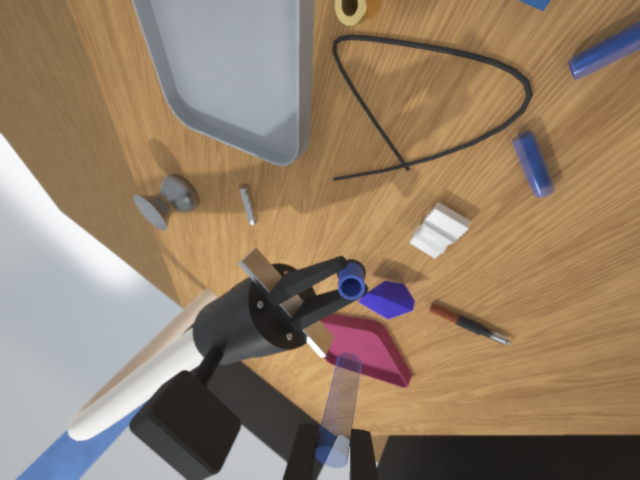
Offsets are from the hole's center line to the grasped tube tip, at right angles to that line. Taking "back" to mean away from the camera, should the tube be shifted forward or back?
forward

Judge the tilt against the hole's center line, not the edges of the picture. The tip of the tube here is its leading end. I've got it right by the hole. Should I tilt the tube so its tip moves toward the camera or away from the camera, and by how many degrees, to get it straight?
Tip away from the camera, 6°

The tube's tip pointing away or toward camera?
toward

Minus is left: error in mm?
-1 mm

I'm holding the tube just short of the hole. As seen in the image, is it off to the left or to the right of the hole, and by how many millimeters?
To the left, 1 mm

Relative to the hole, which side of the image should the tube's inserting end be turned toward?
Left

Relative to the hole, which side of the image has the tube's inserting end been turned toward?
Right

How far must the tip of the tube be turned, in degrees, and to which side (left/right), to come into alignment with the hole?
9 degrees, left
